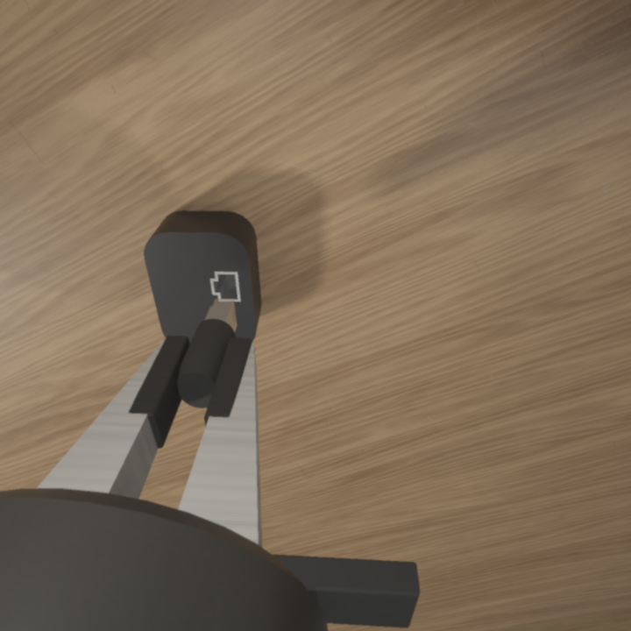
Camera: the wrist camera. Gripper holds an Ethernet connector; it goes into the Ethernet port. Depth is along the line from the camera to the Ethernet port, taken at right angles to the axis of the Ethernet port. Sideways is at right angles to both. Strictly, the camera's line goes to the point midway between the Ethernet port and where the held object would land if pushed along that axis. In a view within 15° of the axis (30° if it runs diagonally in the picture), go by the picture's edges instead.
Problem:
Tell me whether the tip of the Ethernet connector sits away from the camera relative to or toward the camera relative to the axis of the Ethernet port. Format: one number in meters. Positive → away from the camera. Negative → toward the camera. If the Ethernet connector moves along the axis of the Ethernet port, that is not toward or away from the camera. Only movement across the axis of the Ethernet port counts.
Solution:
-0.0040
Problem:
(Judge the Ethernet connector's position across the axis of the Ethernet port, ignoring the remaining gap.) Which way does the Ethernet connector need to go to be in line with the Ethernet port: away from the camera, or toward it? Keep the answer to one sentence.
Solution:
It needs to go away from the camera.
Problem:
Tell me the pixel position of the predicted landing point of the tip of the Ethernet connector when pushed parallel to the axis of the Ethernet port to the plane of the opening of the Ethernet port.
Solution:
(236, 281)
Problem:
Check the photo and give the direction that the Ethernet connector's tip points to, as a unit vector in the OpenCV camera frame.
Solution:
[0.05, -0.59, 0.81]
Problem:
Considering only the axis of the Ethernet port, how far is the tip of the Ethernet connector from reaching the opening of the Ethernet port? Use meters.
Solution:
0.0219 m
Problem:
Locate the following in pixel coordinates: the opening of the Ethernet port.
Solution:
(227, 287)
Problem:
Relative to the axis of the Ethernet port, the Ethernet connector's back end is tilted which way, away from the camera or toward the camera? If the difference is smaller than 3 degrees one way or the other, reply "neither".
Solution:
neither
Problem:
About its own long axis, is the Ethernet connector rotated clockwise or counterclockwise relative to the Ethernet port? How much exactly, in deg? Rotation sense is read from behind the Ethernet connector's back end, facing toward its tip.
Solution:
0 degrees
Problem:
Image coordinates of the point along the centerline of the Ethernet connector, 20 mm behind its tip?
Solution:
(213, 347)
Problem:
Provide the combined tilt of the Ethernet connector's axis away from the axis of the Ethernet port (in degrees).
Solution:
2
